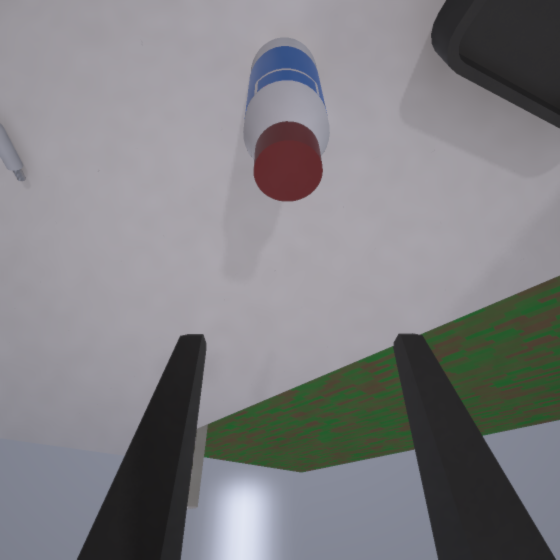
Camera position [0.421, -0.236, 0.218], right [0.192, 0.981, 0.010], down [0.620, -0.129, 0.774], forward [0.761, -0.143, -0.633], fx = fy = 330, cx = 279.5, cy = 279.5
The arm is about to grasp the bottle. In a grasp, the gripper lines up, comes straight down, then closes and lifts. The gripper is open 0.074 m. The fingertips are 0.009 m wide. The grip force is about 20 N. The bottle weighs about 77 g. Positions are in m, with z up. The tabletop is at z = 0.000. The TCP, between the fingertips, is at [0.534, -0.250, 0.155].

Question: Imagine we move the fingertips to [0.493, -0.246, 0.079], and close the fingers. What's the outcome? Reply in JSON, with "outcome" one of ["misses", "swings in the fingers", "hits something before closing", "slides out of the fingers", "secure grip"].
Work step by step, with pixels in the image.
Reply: Open fingertips: [202, 137] and [372, 138]
Their height above the table: 0.079 m
Way in: clear.
The fingers overlap it by 0.021 m from their tips.
Width at the pads: 0.031 m
Once gripped, the pads press on it about 25° from head-on.
Weight: about 77 g
Center of mass: [285, 111], 0.004 m horizontally from the middle of where it's gripped
The pads can hold that.
Answer: {"outcome": "secure grip"}

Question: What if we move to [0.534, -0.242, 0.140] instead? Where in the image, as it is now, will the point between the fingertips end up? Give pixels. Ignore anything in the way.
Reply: [316, 304]

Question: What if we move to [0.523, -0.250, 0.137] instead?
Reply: [294, 284]
